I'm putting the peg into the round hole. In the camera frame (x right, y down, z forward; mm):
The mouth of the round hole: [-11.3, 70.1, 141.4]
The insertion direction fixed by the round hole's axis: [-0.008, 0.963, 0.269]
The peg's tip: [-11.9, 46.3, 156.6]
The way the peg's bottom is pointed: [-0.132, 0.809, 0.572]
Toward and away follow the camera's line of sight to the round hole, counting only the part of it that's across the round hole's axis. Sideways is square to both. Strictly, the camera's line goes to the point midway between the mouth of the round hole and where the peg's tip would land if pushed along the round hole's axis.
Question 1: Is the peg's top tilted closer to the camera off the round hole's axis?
yes
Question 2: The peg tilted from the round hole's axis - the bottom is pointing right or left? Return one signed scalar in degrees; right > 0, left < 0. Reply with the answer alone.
-5
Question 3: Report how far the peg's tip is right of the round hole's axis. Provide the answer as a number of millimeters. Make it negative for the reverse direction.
1.1
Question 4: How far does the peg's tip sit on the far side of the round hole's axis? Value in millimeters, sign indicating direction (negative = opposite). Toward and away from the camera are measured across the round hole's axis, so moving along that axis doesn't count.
21.0
